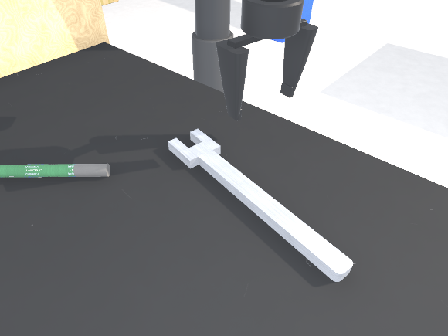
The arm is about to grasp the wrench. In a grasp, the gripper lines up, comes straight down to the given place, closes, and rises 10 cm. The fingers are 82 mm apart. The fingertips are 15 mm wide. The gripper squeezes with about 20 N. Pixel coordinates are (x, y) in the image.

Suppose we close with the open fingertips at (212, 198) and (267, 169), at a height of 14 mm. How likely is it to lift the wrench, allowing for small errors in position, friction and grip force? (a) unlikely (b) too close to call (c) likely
b
